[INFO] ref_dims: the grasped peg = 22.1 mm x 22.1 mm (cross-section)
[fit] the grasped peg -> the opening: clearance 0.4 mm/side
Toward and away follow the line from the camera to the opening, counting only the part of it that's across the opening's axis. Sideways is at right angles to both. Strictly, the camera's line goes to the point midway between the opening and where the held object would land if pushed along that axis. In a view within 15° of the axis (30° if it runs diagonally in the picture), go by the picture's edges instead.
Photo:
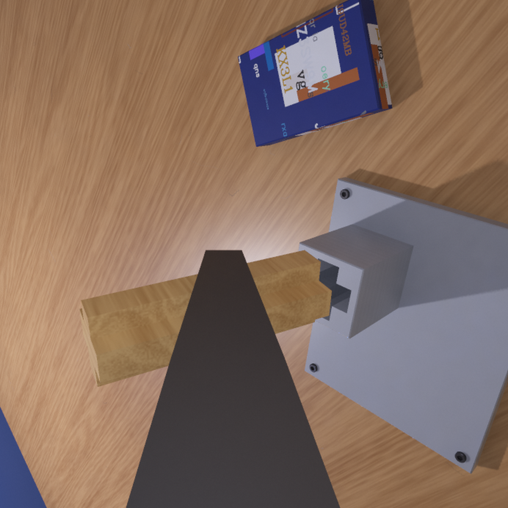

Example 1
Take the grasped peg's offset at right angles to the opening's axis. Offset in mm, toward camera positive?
17.5 mm
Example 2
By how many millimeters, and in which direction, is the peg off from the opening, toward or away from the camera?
17.5 mm toward the camera
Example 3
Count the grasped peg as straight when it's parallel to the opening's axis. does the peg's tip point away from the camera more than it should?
no
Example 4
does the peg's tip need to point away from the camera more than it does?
yes
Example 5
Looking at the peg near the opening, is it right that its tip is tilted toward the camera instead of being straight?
Yes
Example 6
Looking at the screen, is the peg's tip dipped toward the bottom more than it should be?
Yes
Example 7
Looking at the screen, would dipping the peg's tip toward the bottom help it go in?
No
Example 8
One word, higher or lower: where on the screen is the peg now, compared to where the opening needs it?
higher
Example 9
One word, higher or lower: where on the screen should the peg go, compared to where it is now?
lower
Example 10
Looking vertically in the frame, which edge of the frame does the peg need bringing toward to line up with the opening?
The bottom edge
